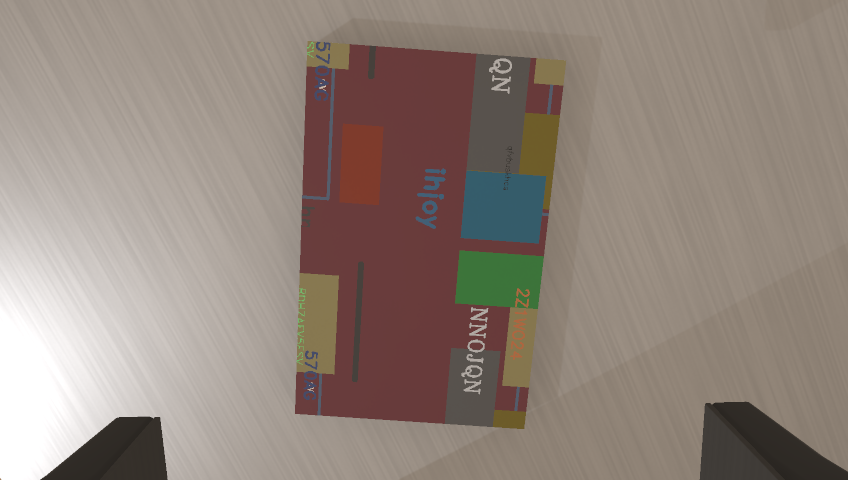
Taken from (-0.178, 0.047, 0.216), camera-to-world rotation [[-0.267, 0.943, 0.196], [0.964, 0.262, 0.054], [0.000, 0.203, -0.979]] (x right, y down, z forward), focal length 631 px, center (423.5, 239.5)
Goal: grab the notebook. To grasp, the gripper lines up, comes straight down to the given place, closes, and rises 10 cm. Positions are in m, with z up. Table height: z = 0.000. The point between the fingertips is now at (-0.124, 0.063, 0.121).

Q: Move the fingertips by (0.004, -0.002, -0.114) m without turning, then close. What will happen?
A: It's held firmly, and lifts cleanly.
